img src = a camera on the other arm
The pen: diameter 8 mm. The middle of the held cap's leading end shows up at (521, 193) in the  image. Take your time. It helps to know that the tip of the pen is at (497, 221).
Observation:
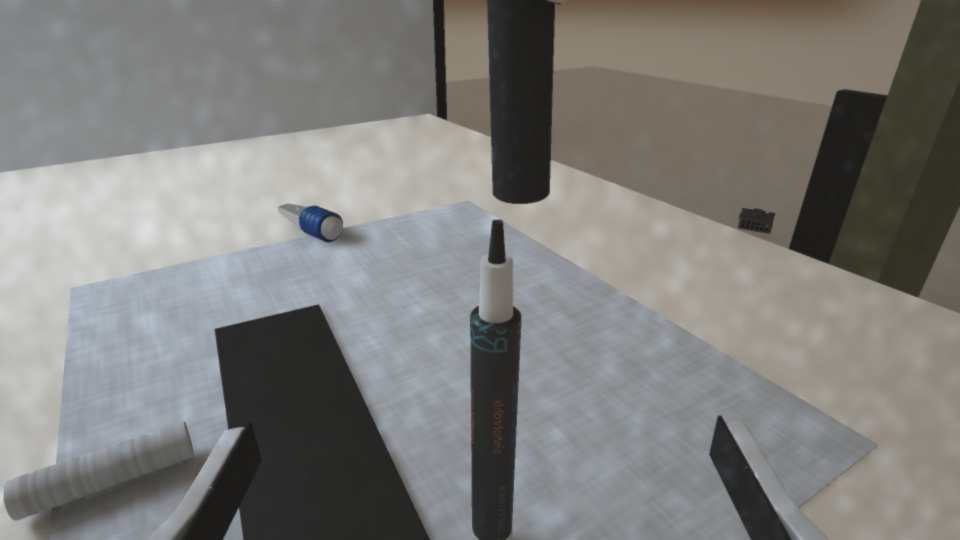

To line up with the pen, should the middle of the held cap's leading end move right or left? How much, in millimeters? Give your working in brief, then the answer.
Lower end at (521, 193), pen at (497, 221)
Gap along the axis ≈ 8.4 mm
Pushed straight on, it lands at (519, 232)
Its miss has a component of 22.2 px right
Scale that way ≈ 4.77 px/mm
Offset = 22.2 / 4.77 = 4.7 mm
Final answer: 4.7 mm left
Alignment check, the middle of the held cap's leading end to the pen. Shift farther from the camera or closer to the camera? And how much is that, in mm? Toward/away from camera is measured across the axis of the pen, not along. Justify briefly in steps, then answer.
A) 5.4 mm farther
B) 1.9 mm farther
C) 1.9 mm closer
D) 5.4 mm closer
Lower end at (521, 193), pen at (497, 221)
Gap along the axis ≈ 8.4 mm
Pushed straight on, it lands at (519, 232)
Its miss has a component of 10.4 px closer to the camera
Scale that way ≈ 1.91 px/mm
Offset = 10.4 / 1.91 = 5.4 mm
Final answer: A
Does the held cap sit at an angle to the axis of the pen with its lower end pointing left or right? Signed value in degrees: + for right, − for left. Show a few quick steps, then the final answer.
Lower end at (521, 193)
30 mm back along its center line: (521, 28)
If it were straight, that would be at (527, 27)
The difference has a component of 6.7 px left
At about 5.87 px/mm, that's 6.7 / 5.87 = 1.1 mm
Its back end leans asin(1.1 / 30) = 2° that way, so its lower end points right
Final answer: 2
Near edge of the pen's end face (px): (497, 223)
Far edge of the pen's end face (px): (497, 219)
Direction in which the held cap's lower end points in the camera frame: [0.04, 0.86, 0.50]
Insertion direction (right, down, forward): [0.00, 0.88, 0.48]
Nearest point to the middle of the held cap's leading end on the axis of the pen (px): (498, 184)
